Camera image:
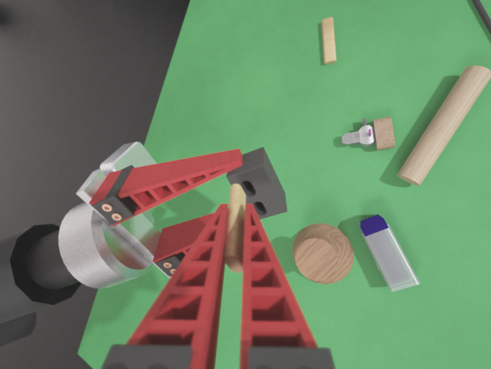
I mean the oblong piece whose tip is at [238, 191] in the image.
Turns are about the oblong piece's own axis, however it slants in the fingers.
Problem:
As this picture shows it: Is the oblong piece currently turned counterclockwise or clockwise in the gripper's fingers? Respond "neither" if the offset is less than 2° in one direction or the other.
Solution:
Counterclockwise
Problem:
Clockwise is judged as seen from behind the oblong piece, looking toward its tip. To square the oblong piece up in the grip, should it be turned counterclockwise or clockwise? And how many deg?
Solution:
Clockwise, 23°
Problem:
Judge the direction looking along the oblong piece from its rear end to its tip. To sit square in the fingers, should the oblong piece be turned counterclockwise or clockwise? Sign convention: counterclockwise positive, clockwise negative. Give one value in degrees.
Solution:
-23
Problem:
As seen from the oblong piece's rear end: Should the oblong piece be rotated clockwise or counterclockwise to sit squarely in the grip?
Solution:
Clockwise
